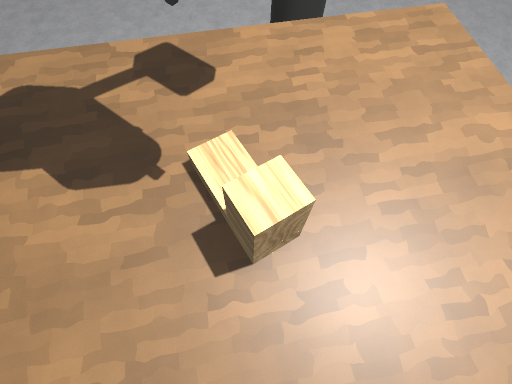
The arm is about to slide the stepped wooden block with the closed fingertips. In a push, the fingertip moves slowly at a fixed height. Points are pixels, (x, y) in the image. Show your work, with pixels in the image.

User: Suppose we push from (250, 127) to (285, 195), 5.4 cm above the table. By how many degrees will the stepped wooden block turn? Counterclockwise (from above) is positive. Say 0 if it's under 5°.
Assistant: Center of mass: (252, 200)
Looking along the push, its line passes 1.4 cm left of the center of mass.
Pushing on the left turns it clockwise.
Answer: -24
